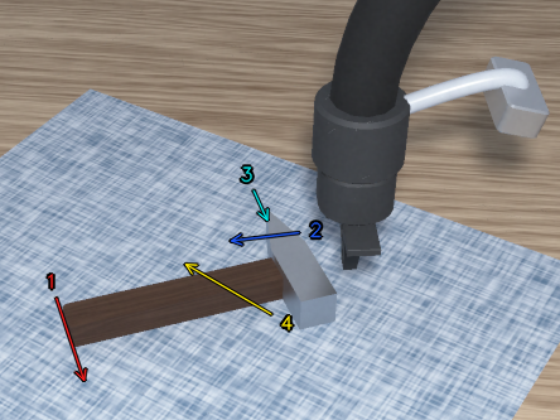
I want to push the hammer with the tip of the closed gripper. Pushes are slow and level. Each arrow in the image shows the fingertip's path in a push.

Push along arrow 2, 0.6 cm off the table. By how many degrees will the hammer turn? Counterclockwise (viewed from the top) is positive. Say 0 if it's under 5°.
30
